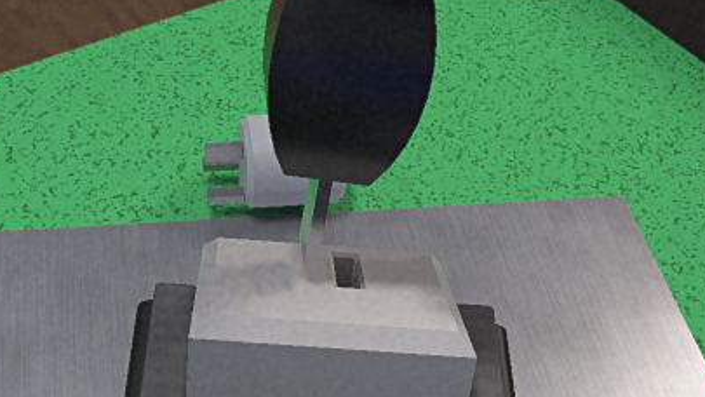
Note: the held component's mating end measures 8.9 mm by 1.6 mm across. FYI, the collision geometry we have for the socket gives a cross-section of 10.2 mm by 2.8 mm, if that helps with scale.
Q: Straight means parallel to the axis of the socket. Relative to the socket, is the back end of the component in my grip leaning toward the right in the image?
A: Yes

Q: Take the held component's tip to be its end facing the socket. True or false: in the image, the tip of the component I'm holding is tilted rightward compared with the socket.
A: False

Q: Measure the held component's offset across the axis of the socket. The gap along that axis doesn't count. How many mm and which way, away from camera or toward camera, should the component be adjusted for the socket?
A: 2.0 mm away from the camera.

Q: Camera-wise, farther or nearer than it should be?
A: Nearer

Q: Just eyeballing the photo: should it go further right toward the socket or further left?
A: It should go further right.

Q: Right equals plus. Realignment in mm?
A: 5.0 mm
